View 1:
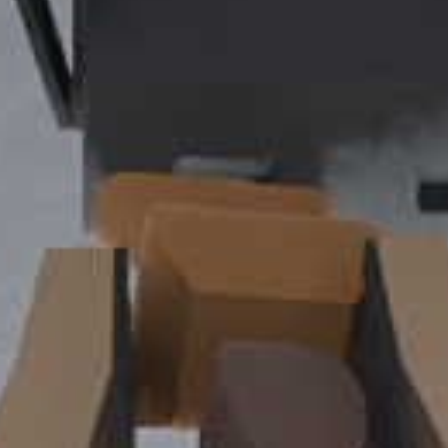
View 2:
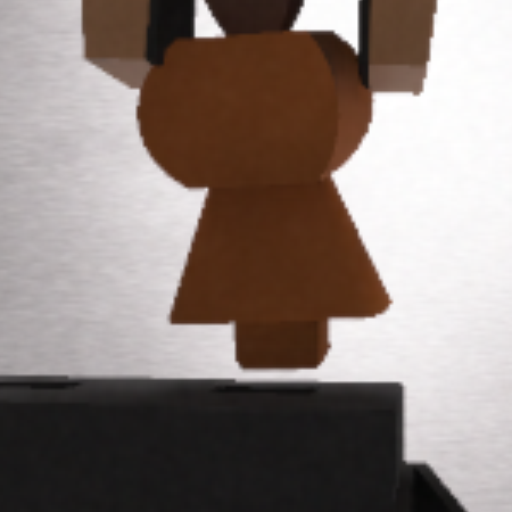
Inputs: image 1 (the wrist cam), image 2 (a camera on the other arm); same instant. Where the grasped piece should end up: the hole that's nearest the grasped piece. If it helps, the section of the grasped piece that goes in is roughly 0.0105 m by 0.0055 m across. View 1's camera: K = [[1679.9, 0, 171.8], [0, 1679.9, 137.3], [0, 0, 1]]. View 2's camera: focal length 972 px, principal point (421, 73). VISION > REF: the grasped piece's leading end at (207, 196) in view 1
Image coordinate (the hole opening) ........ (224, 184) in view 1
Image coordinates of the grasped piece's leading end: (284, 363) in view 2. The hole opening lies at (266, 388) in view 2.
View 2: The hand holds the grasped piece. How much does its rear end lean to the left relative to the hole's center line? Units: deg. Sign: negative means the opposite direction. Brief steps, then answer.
Tip at (284, 363)
30 mm back along its center line: (265, 114)
If it were straight, that would be at (294, 116)
The difference has a component of 28.8 px to the left
At about 8.23 px/mm, that's 28.8 / 8.23 = 3.5 mm
Its rear end leans asin(3.5 / 30) = 7° that way, so its tip points to the right
Answer: +7
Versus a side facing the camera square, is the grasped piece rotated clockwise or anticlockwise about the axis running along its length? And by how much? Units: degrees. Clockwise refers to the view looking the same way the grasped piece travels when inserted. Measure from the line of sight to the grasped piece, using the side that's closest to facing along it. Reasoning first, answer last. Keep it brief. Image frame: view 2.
Across its tip, its midline runs from (247, 364) to (322, 362)
Square to the camera, that would run from (245, 367) to (323, 358)
So it's rolled about 17° clockwise
Answer: Clockwise, 17 deg
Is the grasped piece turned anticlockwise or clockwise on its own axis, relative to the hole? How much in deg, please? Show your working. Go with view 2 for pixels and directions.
Across its tip, its midline runs from (247, 364) to (322, 362)
Matched to the hole, that would run from (245, 365) to (323, 360)
So it's rolled about 7° clockwise
Answer: Clockwise, 7 deg
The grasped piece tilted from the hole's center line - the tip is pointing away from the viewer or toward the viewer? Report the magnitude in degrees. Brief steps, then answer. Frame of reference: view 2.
If it were straight, the grasped piece would be seen about 84° from end-on
It's seen about 73° from end-on
Its rear end leans 84 - 73 = 11° toward the viewer, so its tip points away from the viewer
Answer: Away, 11 deg
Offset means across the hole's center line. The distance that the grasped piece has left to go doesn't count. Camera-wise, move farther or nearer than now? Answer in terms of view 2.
Farther
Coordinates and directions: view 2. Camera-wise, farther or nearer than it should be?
Nearer
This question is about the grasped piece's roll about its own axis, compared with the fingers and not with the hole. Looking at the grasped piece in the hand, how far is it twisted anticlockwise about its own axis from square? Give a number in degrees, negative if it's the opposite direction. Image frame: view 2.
-10
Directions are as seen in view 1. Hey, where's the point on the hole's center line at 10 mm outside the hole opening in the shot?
(228, 235)
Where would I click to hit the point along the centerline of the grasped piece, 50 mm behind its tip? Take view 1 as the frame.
(281, 423)
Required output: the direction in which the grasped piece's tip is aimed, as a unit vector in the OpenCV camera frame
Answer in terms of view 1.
[-0.11, -0.36, 0.93]
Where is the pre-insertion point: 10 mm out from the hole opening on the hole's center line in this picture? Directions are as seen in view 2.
(269, 303)
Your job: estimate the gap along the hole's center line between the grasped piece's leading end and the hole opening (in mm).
3.0 mm
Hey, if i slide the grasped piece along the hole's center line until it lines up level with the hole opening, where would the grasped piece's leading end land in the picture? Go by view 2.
(283, 389)
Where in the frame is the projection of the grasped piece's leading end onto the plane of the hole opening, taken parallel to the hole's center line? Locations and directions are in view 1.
(206, 181)
